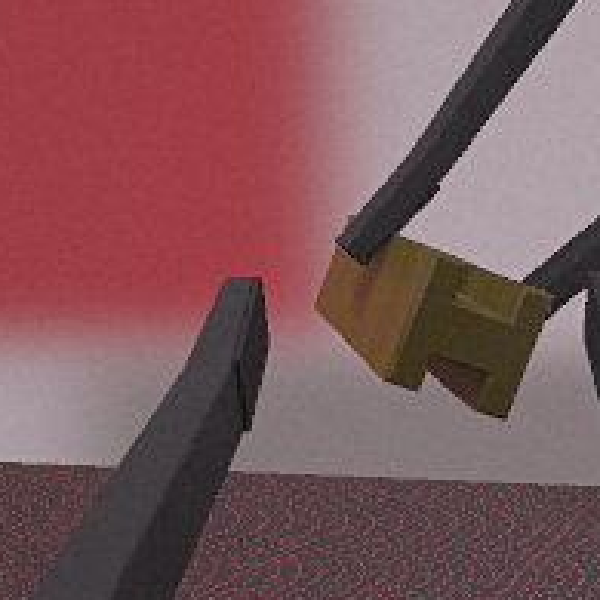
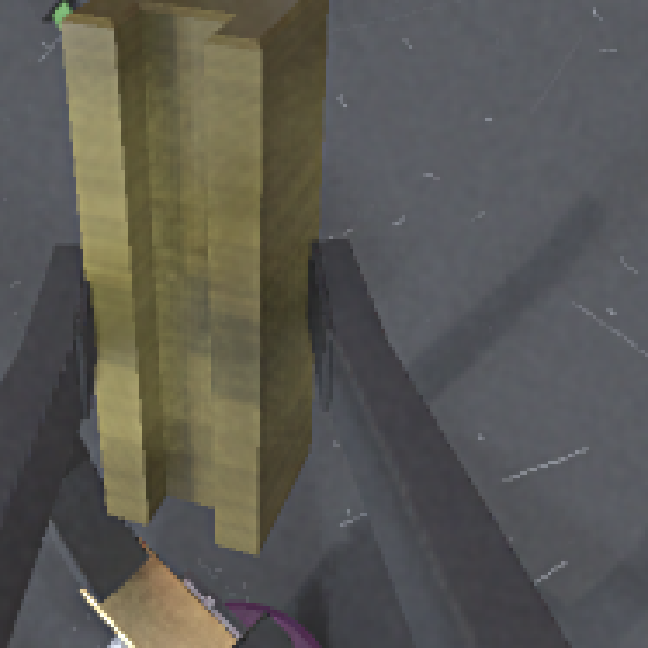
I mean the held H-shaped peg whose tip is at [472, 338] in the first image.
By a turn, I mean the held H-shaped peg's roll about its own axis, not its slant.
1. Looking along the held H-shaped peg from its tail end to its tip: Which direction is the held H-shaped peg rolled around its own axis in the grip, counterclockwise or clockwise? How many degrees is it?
Clockwise, 24°
